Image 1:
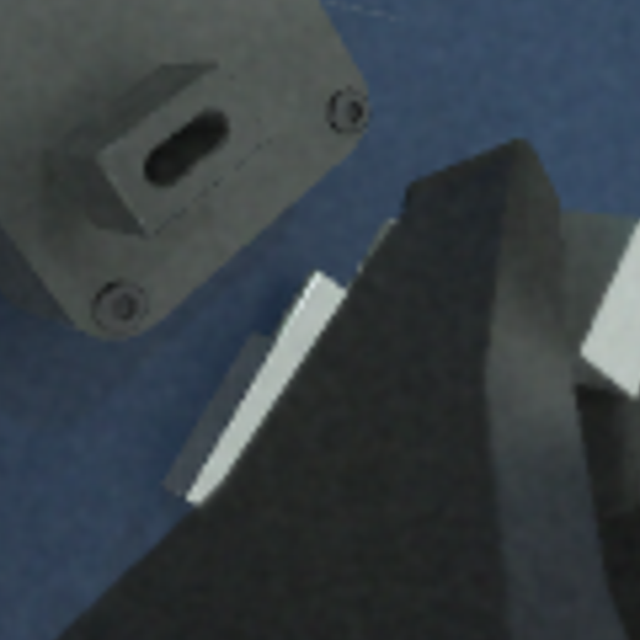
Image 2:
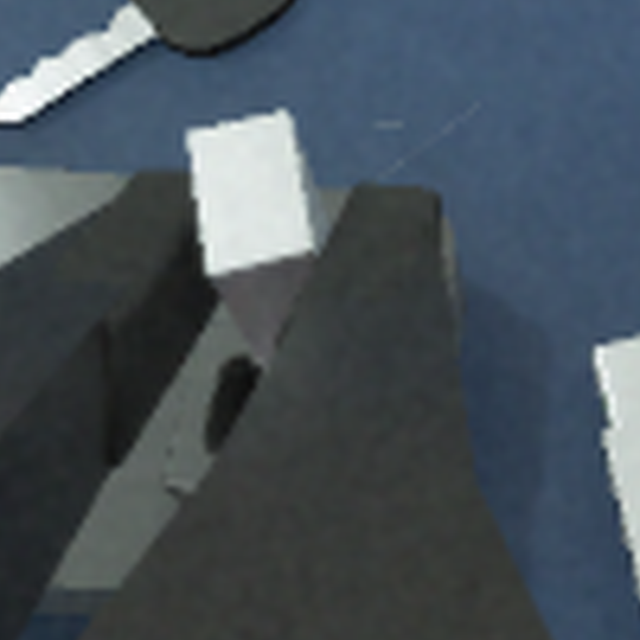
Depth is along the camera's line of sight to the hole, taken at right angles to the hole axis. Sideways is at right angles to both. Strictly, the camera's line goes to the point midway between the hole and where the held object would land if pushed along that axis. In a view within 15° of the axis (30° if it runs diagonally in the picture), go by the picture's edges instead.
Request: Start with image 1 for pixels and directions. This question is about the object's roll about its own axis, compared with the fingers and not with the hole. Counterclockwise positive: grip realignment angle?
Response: -19°
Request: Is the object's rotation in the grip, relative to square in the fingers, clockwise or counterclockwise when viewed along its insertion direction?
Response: Counterclockwise
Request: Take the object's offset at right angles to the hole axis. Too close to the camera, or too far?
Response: Too far.
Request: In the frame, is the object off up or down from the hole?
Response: down
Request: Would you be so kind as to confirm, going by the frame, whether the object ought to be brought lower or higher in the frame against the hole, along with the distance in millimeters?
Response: Higher, 10.1 mm
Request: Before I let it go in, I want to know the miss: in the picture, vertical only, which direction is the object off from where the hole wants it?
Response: Down
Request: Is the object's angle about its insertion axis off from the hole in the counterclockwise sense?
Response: Yes.
